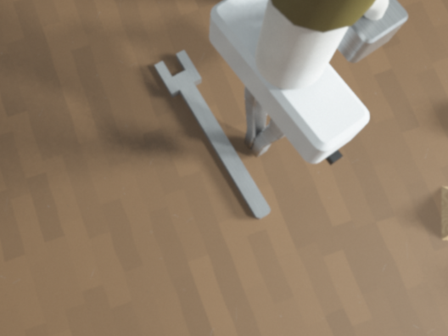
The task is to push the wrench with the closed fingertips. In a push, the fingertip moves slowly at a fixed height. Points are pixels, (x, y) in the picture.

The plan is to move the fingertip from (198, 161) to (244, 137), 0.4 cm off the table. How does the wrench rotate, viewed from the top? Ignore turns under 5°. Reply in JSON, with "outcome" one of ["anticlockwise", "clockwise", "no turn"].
{"outcome": "anticlockwise"}
